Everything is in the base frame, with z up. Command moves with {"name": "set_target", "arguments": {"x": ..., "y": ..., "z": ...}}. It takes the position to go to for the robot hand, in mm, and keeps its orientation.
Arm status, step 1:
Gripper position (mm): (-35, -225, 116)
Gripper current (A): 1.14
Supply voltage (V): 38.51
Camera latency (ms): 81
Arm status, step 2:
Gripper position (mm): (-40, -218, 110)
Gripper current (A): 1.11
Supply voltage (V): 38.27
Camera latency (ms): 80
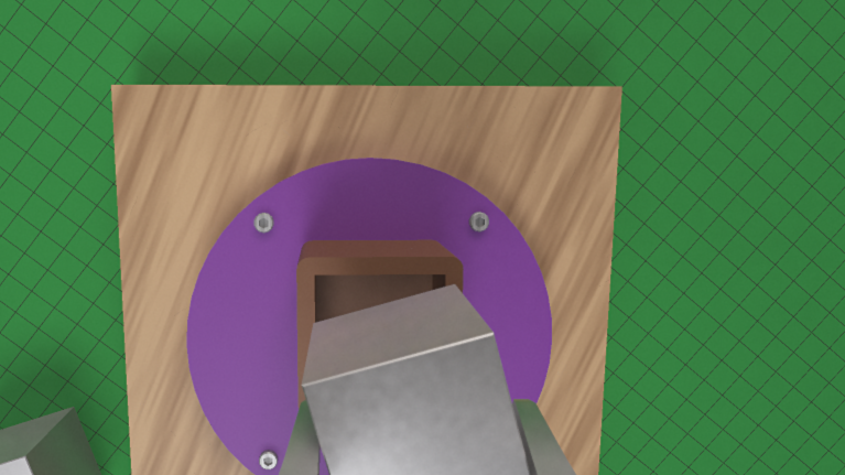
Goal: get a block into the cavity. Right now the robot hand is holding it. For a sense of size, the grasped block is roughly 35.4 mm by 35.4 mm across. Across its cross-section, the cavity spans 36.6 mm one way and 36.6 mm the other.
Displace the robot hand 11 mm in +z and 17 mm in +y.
{"name": "set_target", "arguments": {"x": -40, "y": -201, "z": 121}}
